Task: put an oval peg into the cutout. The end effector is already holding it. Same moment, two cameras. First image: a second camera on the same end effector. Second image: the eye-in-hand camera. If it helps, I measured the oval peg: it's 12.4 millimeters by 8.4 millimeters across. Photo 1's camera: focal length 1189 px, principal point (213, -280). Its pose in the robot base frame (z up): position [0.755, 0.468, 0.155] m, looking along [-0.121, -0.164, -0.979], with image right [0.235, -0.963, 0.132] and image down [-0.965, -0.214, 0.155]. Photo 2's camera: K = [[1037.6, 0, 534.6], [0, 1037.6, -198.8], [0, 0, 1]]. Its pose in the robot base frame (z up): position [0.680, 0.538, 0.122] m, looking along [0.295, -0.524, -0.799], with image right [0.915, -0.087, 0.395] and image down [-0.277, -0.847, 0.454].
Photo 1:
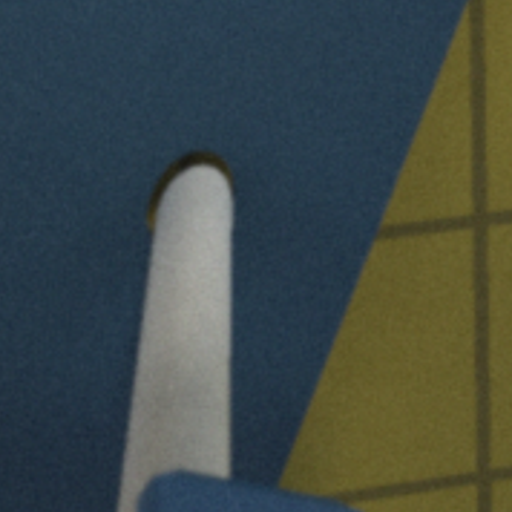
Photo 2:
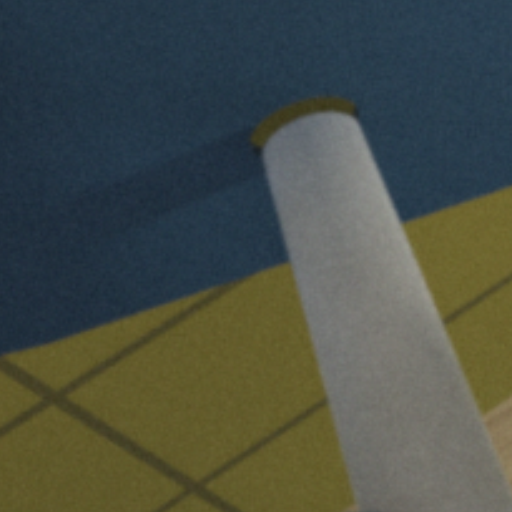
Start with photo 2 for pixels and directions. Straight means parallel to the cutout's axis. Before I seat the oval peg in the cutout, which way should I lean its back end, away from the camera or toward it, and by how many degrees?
Away from the camera, by 9.2 degrees.
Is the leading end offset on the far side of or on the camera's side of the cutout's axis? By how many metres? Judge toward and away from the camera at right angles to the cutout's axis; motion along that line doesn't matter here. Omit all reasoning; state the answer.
0.000 m
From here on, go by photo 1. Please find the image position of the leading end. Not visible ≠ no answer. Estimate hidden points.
(193, 211)
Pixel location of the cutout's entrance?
(190, 203)
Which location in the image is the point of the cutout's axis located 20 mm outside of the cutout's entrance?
(212, 309)
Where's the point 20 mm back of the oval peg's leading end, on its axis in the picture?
(186, 311)
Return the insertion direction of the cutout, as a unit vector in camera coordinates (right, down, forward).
[-0.13, -0.15, 0.98]
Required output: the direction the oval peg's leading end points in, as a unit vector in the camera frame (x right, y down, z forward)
[0.02, -0.10, 0.99]
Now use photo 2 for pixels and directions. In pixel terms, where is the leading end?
(311, 140)
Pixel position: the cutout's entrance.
(305, 129)
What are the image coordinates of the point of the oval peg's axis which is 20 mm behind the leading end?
(347, 246)
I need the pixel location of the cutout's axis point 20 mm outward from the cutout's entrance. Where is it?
(344, 253)
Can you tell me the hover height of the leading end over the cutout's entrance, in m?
0.002 m
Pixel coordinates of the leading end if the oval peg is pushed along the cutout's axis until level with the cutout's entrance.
(307, 128)
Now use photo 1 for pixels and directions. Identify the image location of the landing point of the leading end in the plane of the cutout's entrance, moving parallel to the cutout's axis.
(191, 202)
